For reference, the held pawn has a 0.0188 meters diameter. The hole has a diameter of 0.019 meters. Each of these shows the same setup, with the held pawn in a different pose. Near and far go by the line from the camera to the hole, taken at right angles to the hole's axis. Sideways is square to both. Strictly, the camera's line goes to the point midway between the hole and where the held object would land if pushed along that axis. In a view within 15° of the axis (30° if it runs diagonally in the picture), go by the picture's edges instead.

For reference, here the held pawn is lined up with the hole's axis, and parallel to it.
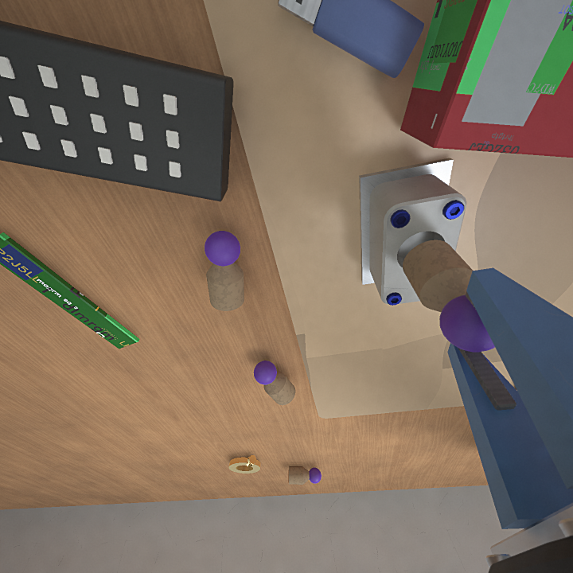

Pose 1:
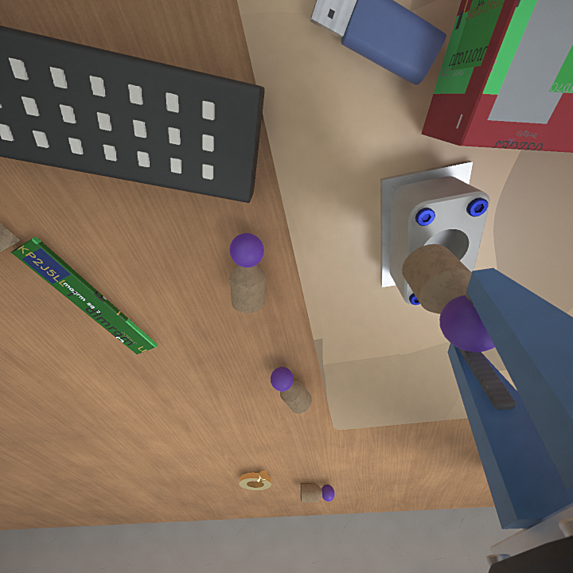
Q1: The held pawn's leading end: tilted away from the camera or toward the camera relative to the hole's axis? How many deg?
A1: 0°
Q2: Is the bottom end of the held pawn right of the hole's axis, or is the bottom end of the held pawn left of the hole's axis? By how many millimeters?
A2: left, 8.6 mm
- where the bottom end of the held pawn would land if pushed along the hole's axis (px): (417, 254)

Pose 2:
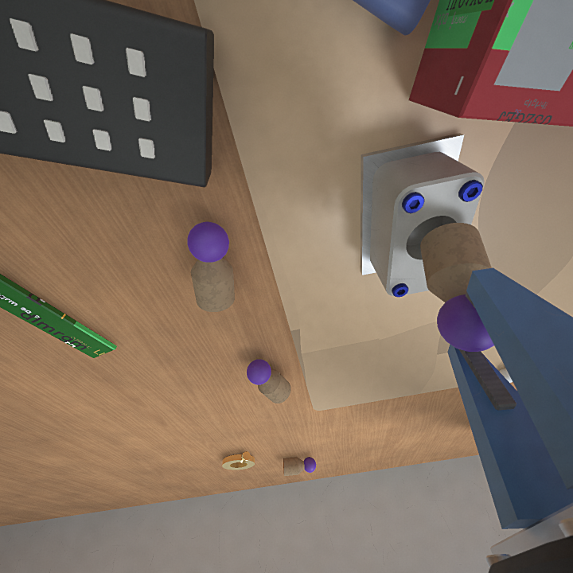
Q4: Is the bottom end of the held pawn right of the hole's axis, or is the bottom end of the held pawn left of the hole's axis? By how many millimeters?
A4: right, 3.5 mm
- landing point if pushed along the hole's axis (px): (444, 236)

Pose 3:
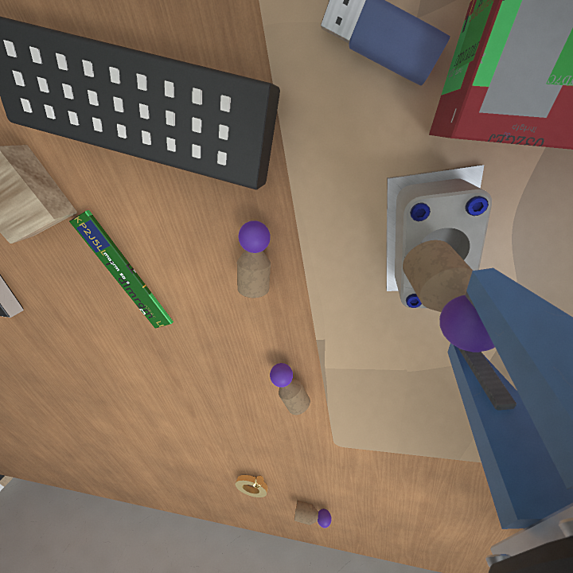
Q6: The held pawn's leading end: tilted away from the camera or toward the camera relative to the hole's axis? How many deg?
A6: toward, 14°
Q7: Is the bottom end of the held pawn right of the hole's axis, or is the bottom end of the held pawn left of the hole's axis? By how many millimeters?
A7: left, 6.6 mm
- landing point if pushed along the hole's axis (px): (423, 253)

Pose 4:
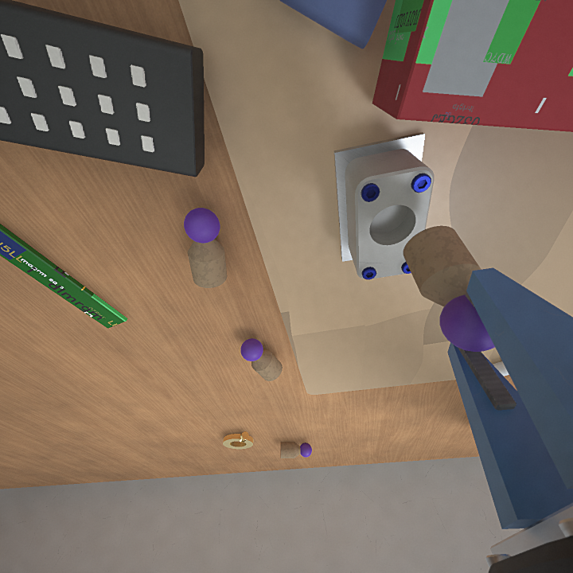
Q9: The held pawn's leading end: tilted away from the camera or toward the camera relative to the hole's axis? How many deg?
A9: toward, 10°
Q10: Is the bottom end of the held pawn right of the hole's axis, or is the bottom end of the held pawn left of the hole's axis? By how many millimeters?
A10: right, 7.1 mm
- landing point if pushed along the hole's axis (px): (412, 222)

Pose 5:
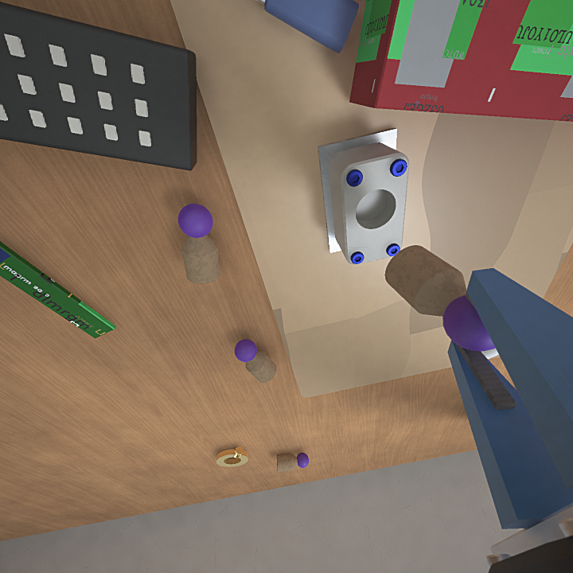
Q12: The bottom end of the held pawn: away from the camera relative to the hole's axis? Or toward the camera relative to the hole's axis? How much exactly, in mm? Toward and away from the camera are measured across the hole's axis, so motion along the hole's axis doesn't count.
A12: away, 8.7 mm
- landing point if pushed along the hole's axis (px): (375, 230)

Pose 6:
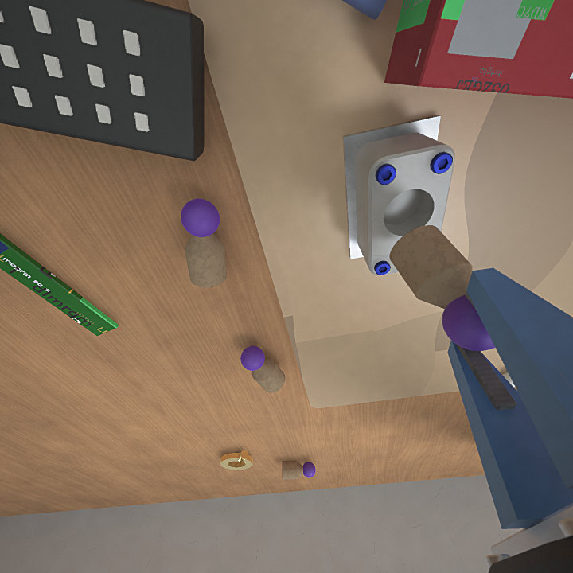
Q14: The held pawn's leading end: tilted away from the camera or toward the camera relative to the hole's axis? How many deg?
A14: toward, 22°
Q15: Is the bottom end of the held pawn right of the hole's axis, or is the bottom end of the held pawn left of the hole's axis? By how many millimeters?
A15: left, 5.6 mm
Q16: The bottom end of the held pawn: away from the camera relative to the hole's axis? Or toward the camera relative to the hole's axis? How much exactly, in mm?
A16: away, 3.3 mm
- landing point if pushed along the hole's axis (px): (400, 228)

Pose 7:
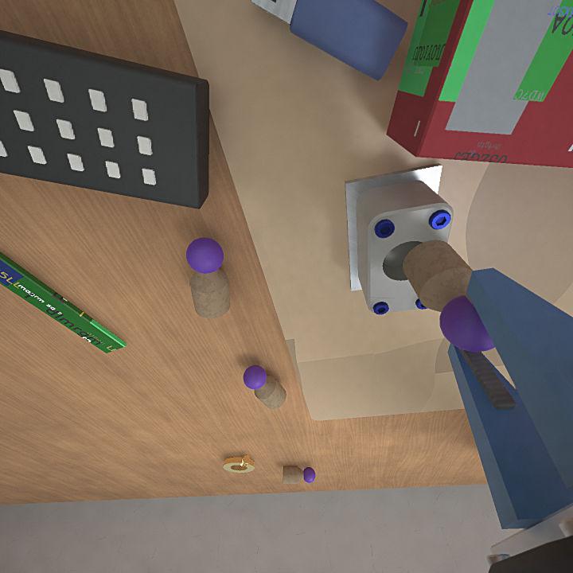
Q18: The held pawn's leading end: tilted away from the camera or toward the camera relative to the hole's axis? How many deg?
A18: away, 1°
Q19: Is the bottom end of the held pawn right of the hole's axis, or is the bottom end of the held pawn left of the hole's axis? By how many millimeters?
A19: right, 6.2 mm
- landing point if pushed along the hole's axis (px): (426, 260)
